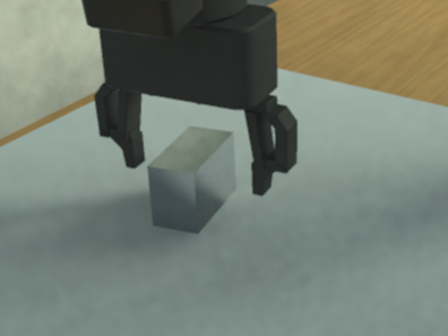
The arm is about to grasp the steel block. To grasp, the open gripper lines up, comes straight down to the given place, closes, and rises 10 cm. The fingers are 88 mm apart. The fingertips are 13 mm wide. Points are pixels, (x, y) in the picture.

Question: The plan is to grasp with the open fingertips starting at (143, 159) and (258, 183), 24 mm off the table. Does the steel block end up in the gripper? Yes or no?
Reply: Yes
